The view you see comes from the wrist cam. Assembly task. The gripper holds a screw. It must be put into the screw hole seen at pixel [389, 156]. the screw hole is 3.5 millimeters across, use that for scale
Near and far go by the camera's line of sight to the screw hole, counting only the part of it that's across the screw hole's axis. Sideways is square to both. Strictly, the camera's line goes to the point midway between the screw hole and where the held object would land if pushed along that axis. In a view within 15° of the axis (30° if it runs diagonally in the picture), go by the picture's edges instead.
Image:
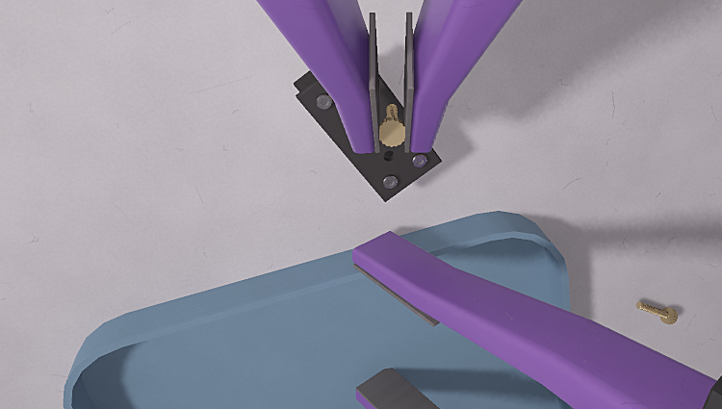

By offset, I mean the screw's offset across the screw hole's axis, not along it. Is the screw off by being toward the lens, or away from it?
Toward the lens, 15.2 mm.

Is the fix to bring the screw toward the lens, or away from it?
Away from the lens, 15.2 mm.

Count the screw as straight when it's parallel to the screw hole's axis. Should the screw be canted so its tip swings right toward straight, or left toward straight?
Left

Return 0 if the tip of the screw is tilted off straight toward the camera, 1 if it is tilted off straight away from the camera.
1

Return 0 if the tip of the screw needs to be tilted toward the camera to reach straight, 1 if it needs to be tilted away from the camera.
0

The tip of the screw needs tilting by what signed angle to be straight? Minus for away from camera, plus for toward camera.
+6°
